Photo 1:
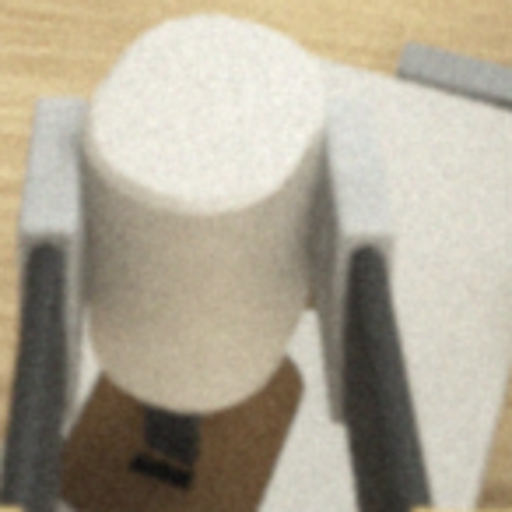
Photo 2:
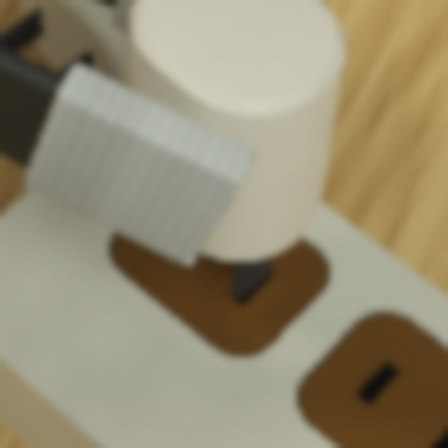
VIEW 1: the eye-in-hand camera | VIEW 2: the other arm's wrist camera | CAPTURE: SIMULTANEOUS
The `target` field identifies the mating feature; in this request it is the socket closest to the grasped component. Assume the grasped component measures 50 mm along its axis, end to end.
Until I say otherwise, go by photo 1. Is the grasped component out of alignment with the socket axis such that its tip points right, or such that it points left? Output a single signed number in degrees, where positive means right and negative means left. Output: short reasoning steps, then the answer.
Tip at (195, 409)
50 mm back along its center line: (204, 102)
If it were straight, that would be at (216, 84)
The difference has a component of 10.8 px left
At about 10.11 px/mm, that's 10.8 / 10.11 = 1.1 mm
Its upper end leans asin(1.1 / 50) = 1° that way, so its tip points right
Answer: 1
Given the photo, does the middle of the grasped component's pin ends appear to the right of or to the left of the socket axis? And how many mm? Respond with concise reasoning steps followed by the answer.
Tip at (195, 409), socket at (181, 426)
Gap along the axis ≈ 2.7 mm
Pushed straight in, it lands at (194, 424)
Its miss has a component of 13.0 px right
Scale that way ≈ 8.6 px/mm
Offset = 13.0 / 8.6 = 1.5 mm
Answer: right, 1.5 mm
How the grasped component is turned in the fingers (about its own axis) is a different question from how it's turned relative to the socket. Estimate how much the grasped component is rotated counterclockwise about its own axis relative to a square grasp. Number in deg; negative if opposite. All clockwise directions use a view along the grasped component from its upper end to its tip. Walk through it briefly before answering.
Across its tip, its midline runs from (171, 398) to (220, 420)
Square in the fingers, that would run from (168, 409) to (223, 409)
So it's rolled about 26° clockwise
Answer: -26
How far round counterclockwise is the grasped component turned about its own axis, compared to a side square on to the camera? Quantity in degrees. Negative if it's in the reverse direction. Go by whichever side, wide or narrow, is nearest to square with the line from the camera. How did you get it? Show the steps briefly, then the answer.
Across its tip, its midline runs from (171, 398) to (220, 420)
Square to the camera, that would run from (168, 408) to (223, 410)
So it's rolled about 24° clockwise
Answer: -24
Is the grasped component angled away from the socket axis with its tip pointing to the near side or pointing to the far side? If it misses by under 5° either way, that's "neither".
neither
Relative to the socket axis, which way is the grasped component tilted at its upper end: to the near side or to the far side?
near side
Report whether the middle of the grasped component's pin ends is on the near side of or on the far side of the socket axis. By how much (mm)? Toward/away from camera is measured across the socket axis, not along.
far side, 0.4 mm
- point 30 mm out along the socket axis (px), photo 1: (192, 245)
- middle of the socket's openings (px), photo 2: (219, 259)
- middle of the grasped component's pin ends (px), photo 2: (219, 259)
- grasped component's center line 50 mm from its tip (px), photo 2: (238, 26)
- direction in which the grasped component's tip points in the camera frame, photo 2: [0.00, 0.57, 0.82]
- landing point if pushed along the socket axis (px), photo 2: (217, 268)
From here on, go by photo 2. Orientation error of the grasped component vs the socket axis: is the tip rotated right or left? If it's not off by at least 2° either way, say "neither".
right
